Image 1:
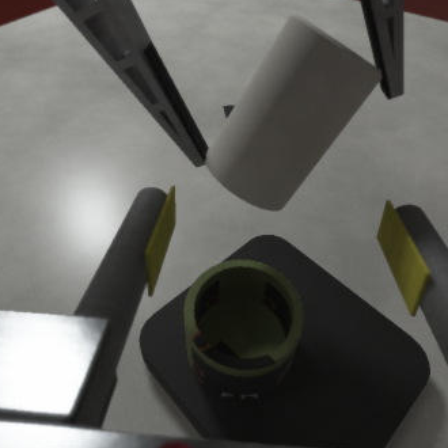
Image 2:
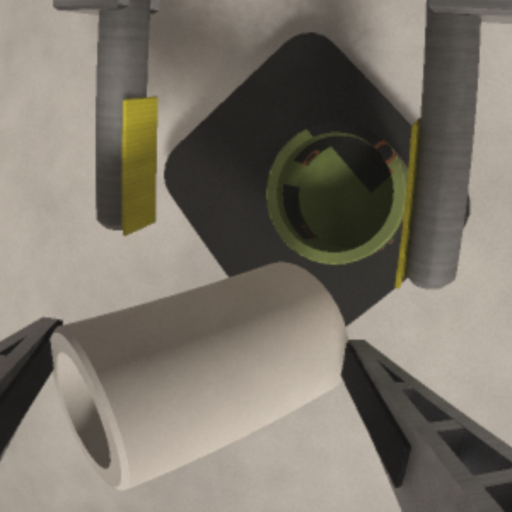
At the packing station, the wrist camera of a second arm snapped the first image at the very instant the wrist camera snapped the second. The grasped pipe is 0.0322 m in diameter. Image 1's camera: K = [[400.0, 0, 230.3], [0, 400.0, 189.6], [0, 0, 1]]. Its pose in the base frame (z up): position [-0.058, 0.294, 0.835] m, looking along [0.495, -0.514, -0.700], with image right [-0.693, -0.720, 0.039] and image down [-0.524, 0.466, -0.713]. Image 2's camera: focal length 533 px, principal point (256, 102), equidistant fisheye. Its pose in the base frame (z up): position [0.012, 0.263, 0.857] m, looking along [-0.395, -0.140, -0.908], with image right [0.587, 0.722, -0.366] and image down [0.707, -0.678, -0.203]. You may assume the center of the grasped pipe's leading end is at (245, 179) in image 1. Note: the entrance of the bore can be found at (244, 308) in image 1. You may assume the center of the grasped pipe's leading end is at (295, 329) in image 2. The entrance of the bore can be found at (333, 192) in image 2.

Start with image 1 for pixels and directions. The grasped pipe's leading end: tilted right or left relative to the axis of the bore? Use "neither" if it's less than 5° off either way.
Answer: left

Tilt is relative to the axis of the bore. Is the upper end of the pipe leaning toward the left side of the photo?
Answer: No

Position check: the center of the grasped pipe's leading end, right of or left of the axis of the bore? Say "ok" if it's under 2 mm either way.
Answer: left

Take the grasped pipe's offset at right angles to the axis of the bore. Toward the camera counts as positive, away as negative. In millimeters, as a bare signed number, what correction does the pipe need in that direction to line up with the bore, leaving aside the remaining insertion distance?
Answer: 32

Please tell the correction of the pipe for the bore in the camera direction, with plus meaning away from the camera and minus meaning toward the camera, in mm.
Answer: -32 mm

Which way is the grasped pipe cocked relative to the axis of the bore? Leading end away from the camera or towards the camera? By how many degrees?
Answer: 19° towards
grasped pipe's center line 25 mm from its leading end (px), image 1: (287, 118)
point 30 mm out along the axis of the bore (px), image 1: (250, 254)
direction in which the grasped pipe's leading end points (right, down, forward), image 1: [-0.51, 0.76, 0.40]
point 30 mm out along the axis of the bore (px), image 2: (302, 186)
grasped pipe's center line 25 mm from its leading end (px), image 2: (203, 368)
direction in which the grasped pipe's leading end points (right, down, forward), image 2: [0.77, -0.07, 0.63]
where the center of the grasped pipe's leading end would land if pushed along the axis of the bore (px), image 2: (326, 309)
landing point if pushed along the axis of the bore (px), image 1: (240, 232)
